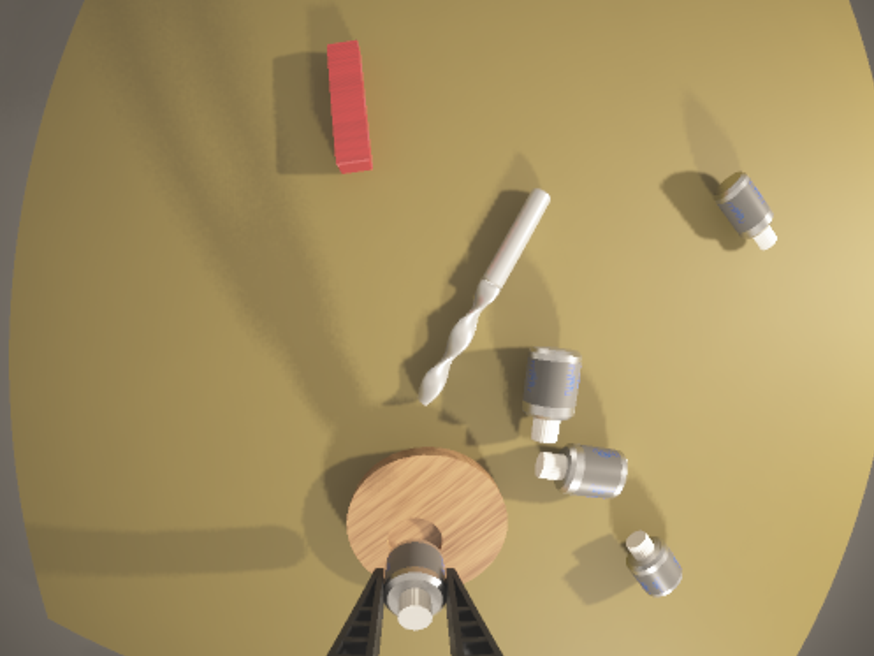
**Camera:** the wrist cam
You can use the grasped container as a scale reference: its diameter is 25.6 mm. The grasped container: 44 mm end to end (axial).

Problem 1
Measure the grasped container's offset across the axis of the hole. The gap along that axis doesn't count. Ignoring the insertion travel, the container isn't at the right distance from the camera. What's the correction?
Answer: Move it farther from the camera.
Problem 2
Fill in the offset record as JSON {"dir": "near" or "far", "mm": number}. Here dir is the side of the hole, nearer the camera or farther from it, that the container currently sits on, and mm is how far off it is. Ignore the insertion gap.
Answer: {"dir": "near", "mm": 1.7}
